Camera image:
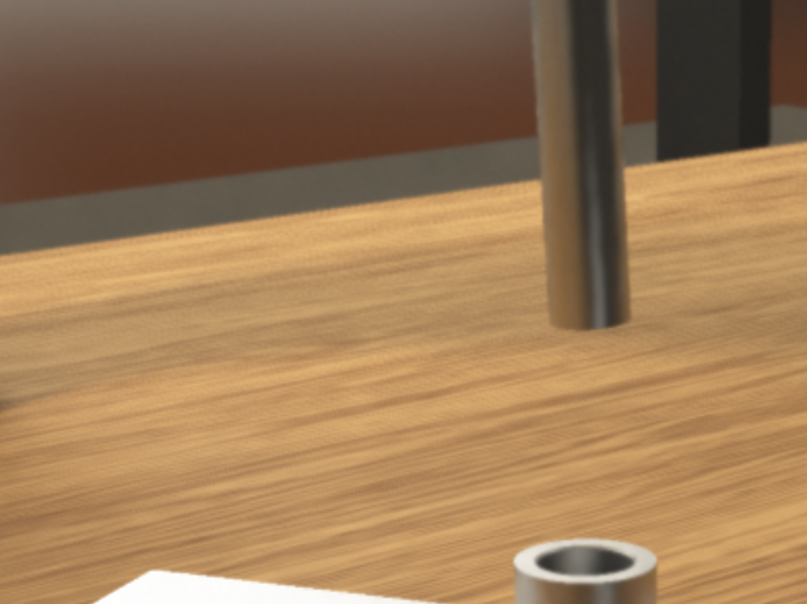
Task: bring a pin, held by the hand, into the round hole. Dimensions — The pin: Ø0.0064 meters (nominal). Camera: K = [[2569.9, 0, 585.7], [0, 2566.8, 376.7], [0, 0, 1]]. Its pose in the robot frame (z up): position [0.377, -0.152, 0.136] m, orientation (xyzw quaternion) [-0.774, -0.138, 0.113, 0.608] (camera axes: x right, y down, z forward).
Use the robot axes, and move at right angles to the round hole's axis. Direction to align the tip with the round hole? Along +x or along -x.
+x
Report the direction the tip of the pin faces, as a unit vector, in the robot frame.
[0.03, 0.04, -1.00]
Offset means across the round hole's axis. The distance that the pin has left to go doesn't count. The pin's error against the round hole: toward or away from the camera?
Away
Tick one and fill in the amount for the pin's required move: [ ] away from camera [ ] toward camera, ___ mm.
Toward camera, 3.8 mm
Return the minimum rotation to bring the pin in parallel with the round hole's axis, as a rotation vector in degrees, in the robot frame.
[-3, 2, 0]
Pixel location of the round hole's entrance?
[585, 560]
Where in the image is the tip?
[590, 320]
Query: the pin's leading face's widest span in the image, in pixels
82
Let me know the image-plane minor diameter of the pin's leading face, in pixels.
20
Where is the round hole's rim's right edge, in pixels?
[634, 560]
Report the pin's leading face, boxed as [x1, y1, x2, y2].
[549, 309, 631, 330]
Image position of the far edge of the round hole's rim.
[585, 545]
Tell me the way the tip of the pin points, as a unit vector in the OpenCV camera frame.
[0.05, 0.96, 0.27]
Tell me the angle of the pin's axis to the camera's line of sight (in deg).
76
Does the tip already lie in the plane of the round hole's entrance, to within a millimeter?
No
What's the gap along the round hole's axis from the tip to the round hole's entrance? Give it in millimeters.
18.3 mm
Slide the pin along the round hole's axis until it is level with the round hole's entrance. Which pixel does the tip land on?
[591, 545]
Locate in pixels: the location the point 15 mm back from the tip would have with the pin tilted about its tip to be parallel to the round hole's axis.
[588, 127]
